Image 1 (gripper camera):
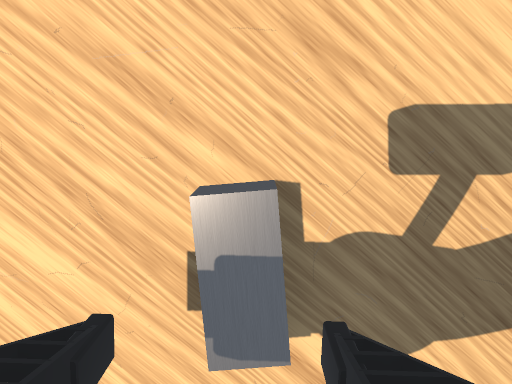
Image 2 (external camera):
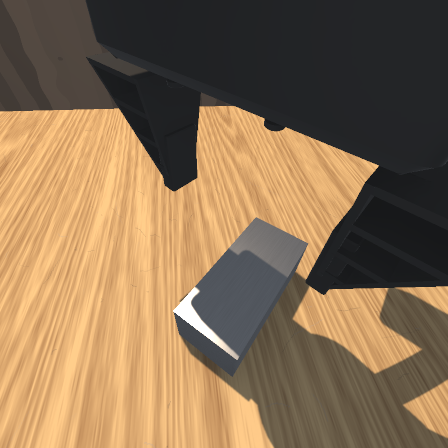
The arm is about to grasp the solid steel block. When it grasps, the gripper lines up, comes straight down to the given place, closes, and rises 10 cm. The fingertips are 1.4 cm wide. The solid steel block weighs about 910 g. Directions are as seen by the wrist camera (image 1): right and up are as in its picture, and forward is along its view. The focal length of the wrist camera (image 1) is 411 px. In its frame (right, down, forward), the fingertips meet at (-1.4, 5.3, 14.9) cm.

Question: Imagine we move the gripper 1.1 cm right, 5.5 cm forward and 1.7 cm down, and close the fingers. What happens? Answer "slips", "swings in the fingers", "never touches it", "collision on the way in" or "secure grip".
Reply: swings in the fingers
